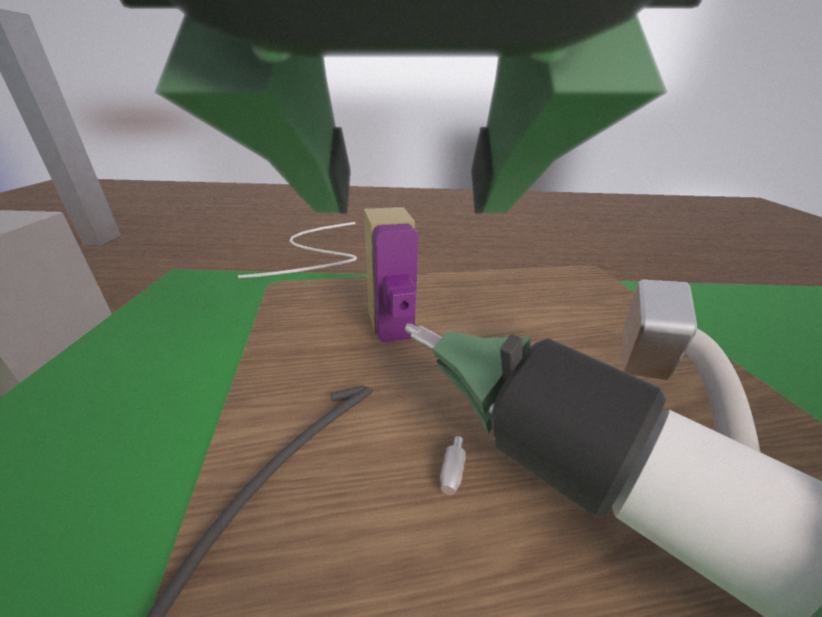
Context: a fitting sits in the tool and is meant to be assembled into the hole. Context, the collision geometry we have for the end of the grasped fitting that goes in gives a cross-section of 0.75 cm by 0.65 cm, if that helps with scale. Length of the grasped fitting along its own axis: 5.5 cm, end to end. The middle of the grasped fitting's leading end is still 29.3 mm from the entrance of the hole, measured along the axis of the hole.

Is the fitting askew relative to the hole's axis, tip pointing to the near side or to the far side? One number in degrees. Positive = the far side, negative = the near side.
-13
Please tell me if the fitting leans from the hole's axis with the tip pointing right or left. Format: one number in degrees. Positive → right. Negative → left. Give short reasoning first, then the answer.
Tip at (408, 327)
20 mm back along its center line: (430, 340)
If it were straight, that would be at (415, 345)
The difference has a component of 15.6 px right
At about 1.54 px/mm, that's 15.6 / 1.54 = 10.1 mm
Its tail end leans asin(10.1 / 20) = 30° that way, so its tip points left
=> -30
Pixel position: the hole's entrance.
(404, 305)
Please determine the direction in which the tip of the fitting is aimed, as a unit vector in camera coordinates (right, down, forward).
[-0.73, -0.37, 0.57]
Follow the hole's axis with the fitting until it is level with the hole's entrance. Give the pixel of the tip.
(399, 305)
